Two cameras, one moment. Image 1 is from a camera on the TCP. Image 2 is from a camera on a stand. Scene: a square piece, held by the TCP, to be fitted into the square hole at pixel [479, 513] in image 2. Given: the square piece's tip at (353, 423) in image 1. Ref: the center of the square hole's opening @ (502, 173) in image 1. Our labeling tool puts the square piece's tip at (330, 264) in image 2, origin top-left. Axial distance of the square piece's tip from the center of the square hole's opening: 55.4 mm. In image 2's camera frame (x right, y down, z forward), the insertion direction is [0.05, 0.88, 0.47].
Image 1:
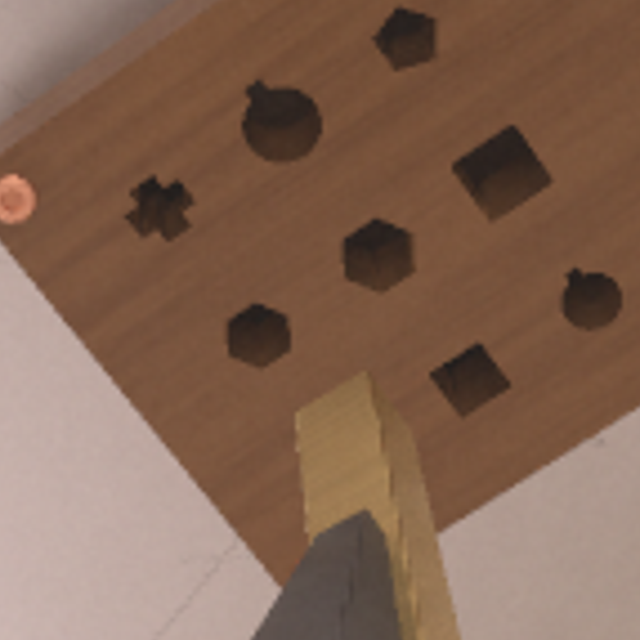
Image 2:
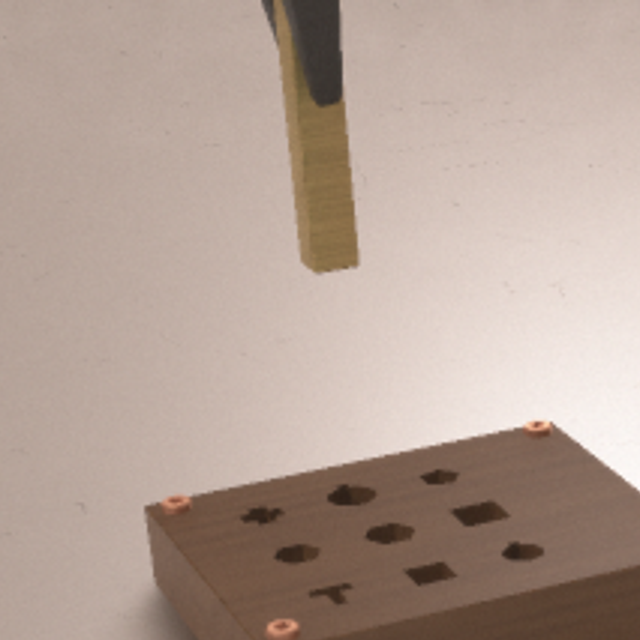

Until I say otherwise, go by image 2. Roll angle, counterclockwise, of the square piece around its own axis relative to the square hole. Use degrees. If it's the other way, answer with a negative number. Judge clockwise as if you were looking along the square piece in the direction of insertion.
-2
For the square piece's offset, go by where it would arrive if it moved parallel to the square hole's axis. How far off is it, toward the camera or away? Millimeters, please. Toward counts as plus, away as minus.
+2.5 mm
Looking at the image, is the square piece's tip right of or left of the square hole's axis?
left
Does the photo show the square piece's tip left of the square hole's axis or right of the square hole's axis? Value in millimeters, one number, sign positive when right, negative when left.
-25.1
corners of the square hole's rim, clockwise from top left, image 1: (449, 165), (513, 122), (554, 181), (490, 224)
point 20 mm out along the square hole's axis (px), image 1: (526, 224)
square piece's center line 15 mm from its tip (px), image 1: (365, 491)
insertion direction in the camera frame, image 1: [-0.03, -0.34, 0.94]
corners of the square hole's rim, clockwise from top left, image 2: (447, 510), (493, 500), (512, 517), (466, 527)
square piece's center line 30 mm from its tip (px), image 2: (314, 109)
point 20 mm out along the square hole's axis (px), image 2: (473, 421)
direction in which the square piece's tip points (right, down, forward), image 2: [0.05, 0.88, 0.48]
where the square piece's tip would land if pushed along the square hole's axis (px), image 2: (356, 528)
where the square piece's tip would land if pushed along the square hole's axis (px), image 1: (321, 243)
